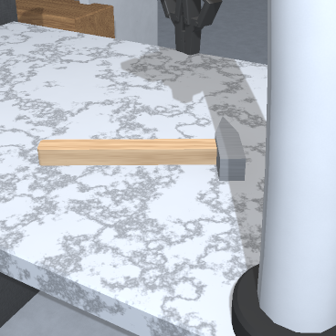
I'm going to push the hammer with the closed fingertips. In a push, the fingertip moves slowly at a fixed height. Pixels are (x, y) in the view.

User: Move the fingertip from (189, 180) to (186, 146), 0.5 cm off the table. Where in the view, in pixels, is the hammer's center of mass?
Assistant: (216, 150)

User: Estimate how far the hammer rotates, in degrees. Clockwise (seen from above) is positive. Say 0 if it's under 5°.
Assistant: 41
